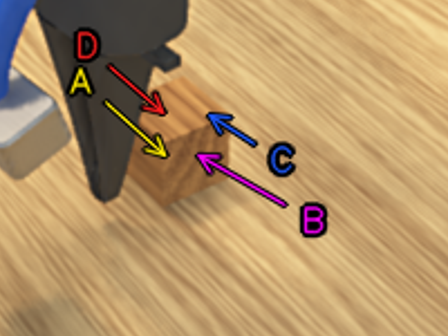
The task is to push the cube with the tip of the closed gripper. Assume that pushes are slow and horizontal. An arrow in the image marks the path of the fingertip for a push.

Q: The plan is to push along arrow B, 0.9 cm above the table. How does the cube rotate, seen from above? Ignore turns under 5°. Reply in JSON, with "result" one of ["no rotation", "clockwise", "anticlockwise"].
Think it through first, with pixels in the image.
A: The push goes from (284, 204) to (199, 155).
In the image, it goes mostly left.
The center of mass is at (173, 141). Projected to the push's height, it's at (173, 158).
The push's line passes above the center of mass.
Pushing left, above the center of mass, turns it counterclockwise.
Answer: {"result": "anticlockwise"}
